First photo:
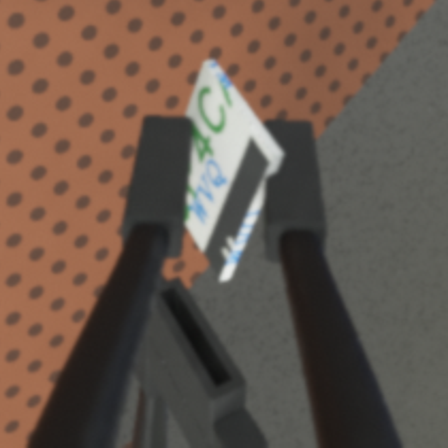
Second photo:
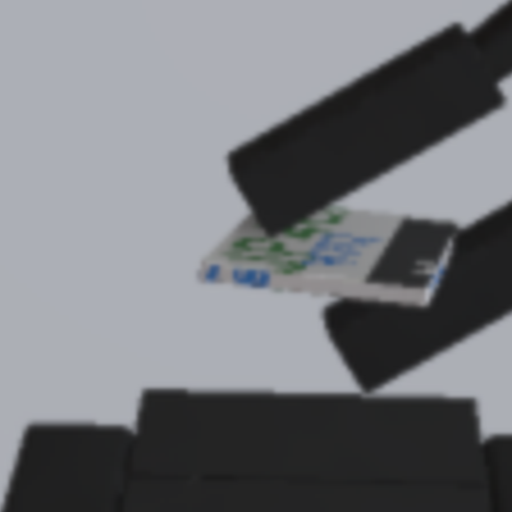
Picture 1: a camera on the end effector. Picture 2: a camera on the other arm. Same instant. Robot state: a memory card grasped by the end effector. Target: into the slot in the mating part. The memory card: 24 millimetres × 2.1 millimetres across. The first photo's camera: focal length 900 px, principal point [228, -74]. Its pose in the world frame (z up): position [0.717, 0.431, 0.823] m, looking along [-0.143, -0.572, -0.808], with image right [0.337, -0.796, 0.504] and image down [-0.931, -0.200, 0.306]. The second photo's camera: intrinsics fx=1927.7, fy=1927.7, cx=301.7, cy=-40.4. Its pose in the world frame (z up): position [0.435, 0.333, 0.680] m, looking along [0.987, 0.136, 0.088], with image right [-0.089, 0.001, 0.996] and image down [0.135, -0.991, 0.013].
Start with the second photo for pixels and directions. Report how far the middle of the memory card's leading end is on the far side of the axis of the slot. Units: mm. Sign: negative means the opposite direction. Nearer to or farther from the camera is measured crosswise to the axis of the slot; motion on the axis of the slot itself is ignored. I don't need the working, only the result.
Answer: -0.1

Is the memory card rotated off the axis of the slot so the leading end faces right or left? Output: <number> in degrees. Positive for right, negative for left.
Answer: -10

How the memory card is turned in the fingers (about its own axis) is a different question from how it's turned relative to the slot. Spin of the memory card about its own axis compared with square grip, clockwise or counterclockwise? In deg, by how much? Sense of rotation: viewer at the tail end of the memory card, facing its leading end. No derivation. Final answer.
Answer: 32 deg counterclockwise

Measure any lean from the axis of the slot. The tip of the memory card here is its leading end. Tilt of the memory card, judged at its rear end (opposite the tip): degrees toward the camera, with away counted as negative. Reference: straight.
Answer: -12°

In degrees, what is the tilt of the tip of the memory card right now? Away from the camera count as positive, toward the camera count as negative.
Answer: -12°

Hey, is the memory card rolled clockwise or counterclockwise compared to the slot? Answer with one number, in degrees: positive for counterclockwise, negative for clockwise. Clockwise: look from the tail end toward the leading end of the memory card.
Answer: +2

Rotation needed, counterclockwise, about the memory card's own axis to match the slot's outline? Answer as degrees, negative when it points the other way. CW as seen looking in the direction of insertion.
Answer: -2
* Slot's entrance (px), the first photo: [193, 333]
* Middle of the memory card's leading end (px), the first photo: [193, 228]
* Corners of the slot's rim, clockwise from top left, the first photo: [159, 292], [174, 286], [232, 379], [216, 387]
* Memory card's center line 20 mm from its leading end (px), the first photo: [222, 154]
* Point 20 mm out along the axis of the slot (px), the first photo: [193, 263]
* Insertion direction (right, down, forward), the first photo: [-0.02, 0.89, 0.45]
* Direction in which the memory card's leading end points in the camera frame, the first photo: [-0.28, 0.83, 0.47]
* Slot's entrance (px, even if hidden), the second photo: [308, 432]
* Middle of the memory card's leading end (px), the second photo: [311, 284]
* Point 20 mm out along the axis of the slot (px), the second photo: [310, 326]
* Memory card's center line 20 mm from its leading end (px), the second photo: [343, 241]
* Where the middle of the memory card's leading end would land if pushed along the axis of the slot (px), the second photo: [308, 431]
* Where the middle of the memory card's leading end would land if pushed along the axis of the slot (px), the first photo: [193, 334]
